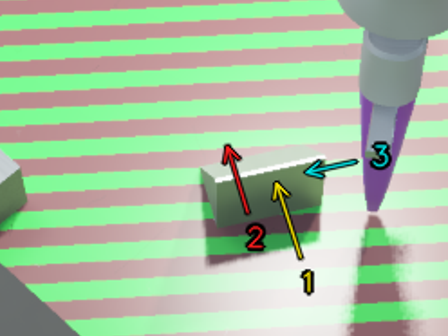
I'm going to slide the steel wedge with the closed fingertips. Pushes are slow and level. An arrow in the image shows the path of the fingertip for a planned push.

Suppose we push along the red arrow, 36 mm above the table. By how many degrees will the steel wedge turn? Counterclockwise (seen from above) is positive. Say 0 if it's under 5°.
-43
